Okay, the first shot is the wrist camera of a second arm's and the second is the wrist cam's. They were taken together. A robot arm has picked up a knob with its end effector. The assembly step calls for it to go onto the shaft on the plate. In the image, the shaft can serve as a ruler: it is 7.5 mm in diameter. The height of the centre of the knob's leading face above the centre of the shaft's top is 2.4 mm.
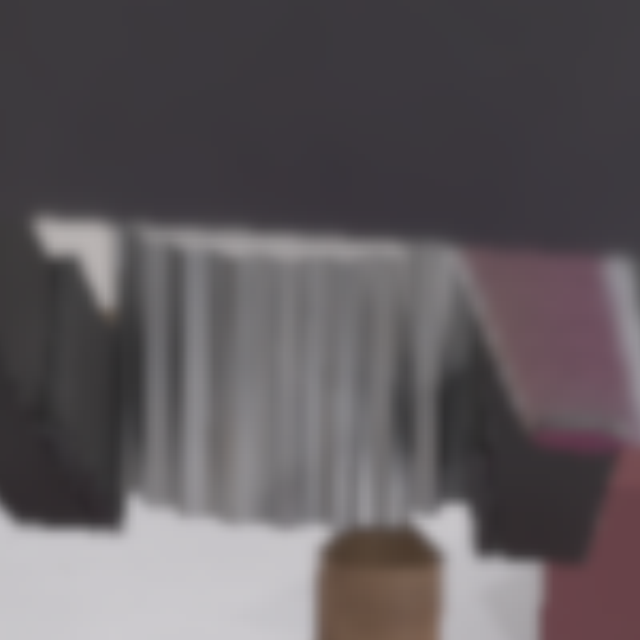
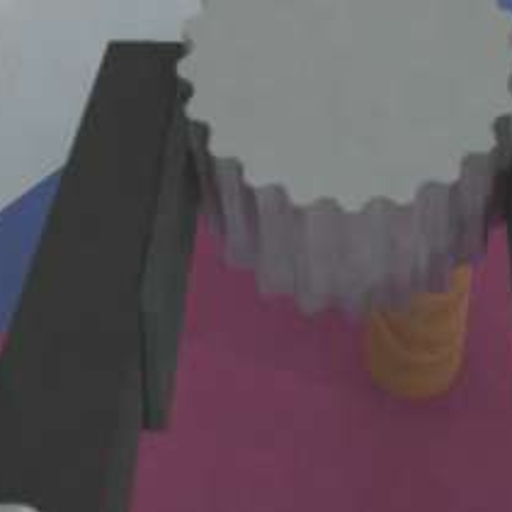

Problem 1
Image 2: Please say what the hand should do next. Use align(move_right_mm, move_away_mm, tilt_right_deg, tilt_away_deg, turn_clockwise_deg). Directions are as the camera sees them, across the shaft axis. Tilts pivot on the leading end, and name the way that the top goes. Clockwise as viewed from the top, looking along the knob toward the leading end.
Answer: align(4.9, 0.8, 2, 1, 0)
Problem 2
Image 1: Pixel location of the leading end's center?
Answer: (298, 480)
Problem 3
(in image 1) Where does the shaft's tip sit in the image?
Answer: (382, 524)
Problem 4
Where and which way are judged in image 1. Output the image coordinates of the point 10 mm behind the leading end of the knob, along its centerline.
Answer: (300, 302)
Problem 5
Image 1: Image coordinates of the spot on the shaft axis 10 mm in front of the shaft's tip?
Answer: (391, 348)
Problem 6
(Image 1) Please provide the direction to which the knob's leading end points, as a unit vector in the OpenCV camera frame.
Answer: [-0.02, 0.89, 0.46]
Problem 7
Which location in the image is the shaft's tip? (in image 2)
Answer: (426, 183)
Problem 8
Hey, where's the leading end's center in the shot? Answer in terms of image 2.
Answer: (354, 172)
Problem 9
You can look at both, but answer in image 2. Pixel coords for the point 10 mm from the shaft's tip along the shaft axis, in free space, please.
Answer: (432, 104)
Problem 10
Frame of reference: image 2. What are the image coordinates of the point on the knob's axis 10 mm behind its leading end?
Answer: (351, 93)
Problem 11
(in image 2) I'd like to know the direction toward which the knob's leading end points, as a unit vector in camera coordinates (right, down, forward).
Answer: [0.03, 0.62, 0.79]
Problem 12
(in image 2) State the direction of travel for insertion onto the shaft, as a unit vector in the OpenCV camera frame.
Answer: [0.00, 0.63, 0.77]
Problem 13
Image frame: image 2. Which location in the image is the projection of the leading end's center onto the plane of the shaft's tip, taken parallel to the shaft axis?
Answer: (354, 189)
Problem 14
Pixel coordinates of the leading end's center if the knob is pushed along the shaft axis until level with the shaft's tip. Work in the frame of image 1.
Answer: (296, 521)
